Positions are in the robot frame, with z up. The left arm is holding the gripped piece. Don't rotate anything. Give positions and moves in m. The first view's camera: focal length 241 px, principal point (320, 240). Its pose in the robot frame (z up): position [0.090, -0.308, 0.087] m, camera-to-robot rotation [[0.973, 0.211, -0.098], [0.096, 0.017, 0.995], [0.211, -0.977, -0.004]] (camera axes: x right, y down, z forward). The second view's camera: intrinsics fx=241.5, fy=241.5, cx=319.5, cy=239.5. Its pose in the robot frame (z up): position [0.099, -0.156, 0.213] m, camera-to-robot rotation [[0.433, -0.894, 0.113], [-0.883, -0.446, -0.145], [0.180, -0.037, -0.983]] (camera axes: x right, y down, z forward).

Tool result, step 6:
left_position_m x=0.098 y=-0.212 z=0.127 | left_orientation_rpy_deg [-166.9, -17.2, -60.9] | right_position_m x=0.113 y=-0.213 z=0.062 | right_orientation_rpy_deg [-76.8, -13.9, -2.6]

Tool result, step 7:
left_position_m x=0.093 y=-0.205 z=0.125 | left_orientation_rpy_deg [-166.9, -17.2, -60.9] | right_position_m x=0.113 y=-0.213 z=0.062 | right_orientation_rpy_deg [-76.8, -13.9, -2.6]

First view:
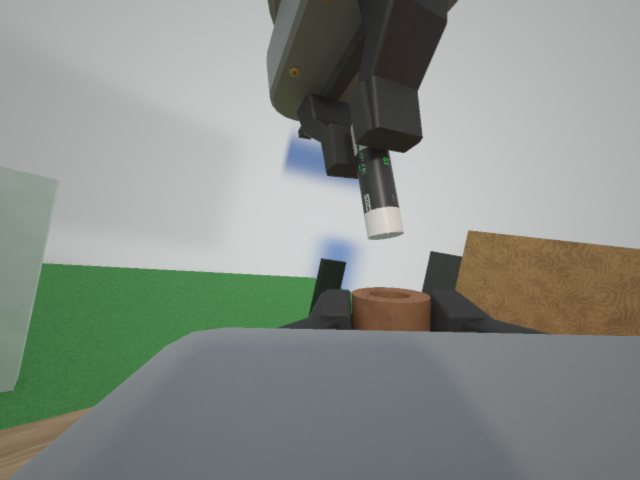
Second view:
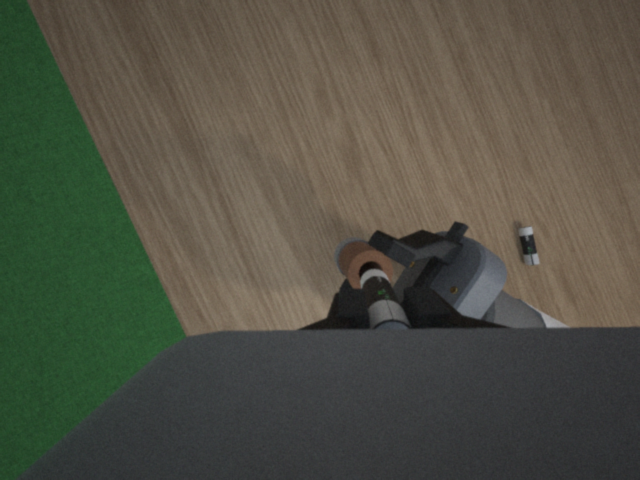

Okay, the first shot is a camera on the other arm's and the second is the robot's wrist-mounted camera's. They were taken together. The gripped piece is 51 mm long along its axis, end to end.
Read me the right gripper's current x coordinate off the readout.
0.113 m

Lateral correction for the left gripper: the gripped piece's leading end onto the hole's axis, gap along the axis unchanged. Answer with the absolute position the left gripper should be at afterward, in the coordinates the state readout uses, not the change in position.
x=0.094 y=-0.210 z=0.125

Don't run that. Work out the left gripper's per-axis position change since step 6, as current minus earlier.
x=-0.005 y=0.007 z=-0.002

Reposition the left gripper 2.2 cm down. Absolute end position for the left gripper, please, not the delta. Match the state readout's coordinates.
x=0.093 y=-0.205 z=0.103
